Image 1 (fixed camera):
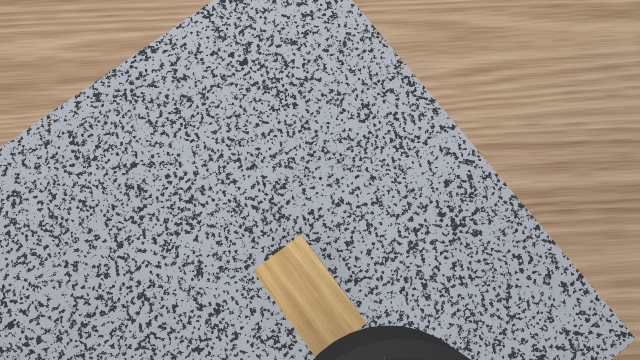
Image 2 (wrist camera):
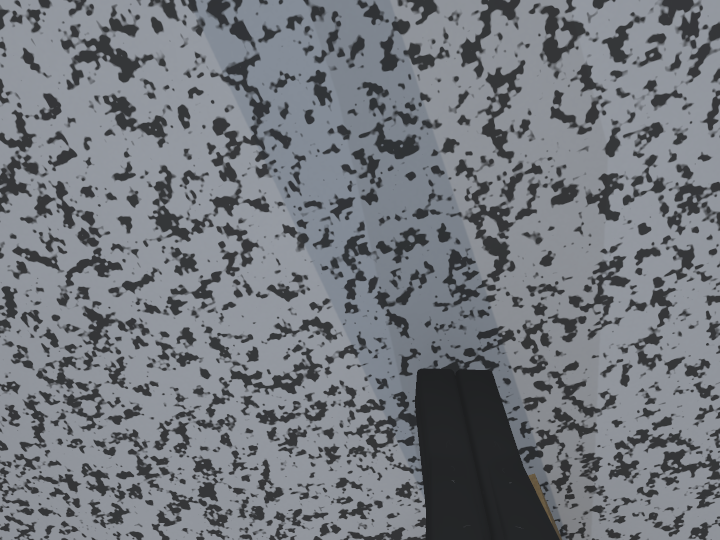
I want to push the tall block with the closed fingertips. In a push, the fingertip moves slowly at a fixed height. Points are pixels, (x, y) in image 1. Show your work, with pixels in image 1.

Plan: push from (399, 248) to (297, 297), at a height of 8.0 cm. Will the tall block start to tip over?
Center of mass: (311, 287)
The push is 8.0 cm up, and the edge of the base is 1.4 cm past the center of mass.
Tipping takes table friction over about 0.2, and most tables have more.
Answer: Yes
